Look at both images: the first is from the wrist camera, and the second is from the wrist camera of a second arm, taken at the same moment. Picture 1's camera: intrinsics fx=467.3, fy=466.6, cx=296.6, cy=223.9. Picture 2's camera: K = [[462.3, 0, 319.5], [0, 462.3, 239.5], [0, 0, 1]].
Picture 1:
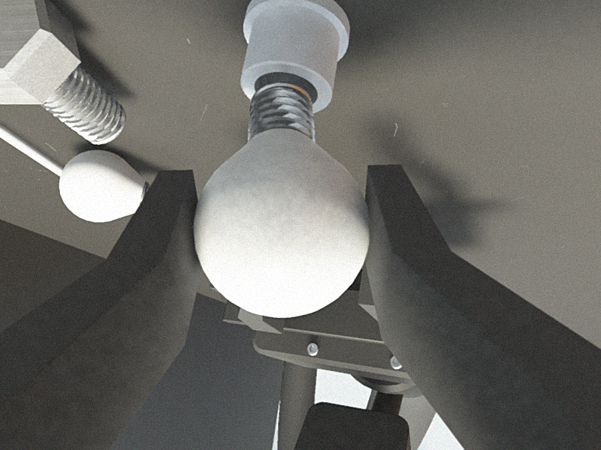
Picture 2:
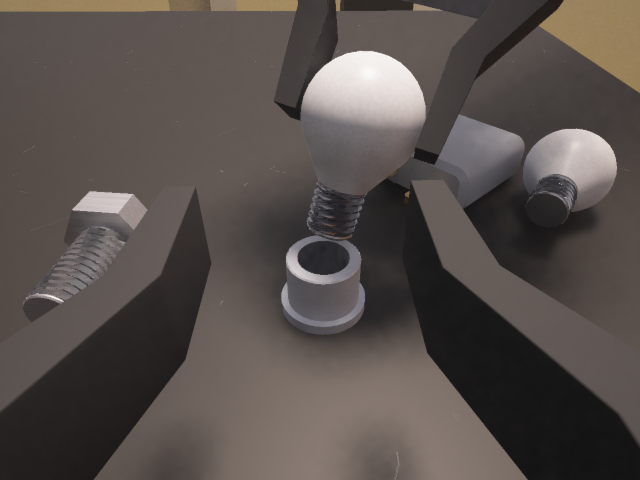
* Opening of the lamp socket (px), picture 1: (286, 91)
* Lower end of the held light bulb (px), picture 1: (281, 105)
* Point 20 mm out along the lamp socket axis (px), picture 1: (271, 170)
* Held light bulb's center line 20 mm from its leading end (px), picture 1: (281, 176)
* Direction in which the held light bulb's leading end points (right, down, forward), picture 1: [-0.03, -0.83, 0.55]
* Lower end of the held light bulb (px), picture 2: (329, 229)
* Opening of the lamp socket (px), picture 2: (323, 257)
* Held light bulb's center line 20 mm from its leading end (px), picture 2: (348, 163)
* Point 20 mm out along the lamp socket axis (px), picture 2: (323, 197)
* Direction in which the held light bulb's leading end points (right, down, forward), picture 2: [-0.25, 0.87, 0.42]
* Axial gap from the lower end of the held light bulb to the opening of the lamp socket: 6.5 mm
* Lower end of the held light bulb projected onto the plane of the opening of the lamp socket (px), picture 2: (328, 247)
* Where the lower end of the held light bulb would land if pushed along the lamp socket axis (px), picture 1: (285, 80)

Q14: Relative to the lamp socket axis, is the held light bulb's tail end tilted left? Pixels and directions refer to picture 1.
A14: No

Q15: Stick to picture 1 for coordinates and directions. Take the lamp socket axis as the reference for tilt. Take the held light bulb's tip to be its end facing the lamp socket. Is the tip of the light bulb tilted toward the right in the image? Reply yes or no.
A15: no

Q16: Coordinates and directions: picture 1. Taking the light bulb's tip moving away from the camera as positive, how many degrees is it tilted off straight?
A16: 17.4°

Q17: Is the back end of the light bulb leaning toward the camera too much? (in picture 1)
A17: Yes

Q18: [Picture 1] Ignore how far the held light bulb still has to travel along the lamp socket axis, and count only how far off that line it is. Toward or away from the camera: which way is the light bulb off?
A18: Toward the camera

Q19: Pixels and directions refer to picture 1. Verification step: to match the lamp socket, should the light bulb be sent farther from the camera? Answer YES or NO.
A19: YES

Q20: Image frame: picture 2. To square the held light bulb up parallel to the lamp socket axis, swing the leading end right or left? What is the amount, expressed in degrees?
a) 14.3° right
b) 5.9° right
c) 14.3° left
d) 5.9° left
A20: a

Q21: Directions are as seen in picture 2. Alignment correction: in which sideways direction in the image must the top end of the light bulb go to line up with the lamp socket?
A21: Left

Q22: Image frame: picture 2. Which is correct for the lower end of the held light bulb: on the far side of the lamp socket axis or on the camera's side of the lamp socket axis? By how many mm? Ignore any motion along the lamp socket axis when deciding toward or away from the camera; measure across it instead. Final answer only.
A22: 4.3 mm to the far side

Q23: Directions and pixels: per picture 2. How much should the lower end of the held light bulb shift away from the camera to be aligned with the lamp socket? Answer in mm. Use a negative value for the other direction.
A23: -4.3
